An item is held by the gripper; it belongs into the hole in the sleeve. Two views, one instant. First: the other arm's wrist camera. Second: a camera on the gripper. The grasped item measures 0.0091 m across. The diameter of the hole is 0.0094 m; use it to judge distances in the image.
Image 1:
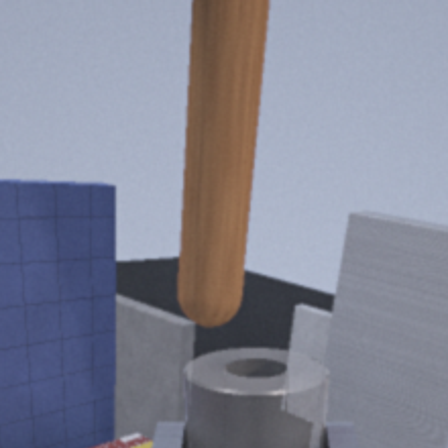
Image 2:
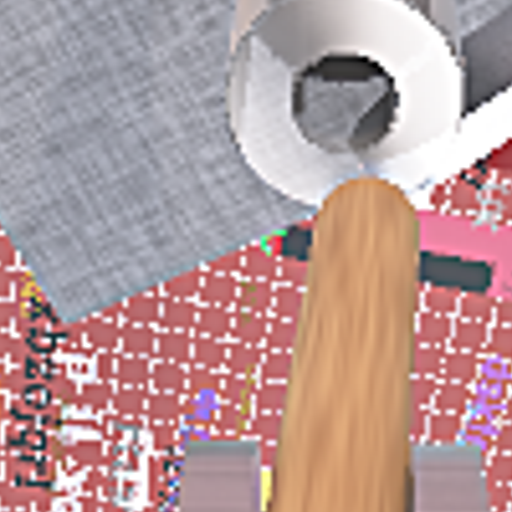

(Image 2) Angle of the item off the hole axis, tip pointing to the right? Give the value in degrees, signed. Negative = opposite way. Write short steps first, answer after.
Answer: Tip at (369, 208)
30 mm back along its center line: (350, 383)
If it were straight, that would be at (374, 410)
The difference has a component of 23.8 px to the left
At about 13.65 px/mm, that's 23.8 / 13.65 = 1.7 mm
Its back end leans asin(1.7 / 30) = 3° that way, so its tip points to the right
Answer: +3
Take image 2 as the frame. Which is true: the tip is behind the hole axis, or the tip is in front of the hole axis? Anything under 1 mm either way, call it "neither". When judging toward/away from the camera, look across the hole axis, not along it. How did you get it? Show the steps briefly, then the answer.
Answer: Image 2: tip at (369, 208), hole at (345, 104)
Image 1: tip at (207, 325), hole at (256, 367)
Let g be the gap along the axis, d the offset away from image 2's camera, and s the offset to the right in image 2
s ≈ 2.0 mm
In image 2 it looks 8.8 mm out along the axis: 0.43 g + 0.9 d - 0.01 s = 8.8
In image 1 it looks 6.0 mm out along the axis: 0.95 g + 0.14 d - 0.26 s = 6.0
Solving: g = 5.8 mm, d = 7.0 mm
Answer: Behind
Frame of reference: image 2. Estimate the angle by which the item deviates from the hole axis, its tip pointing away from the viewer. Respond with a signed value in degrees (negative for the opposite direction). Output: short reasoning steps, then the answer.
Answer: If it were straight, the item would be seen about 29° from end-on
It's seen about 24° from end-on
Its back end leans 29 - 24 = 5° toward the viewer, so its tip points away from the viewer
Answer: +5
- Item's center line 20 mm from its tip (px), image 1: (218, 171)
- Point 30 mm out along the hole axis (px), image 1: (259, 132)
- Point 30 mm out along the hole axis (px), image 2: (345, 286)
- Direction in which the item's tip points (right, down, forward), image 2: [0.07, -0.60, 0.79]
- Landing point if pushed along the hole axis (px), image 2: (368, 177)
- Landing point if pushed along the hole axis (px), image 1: (208, 363)
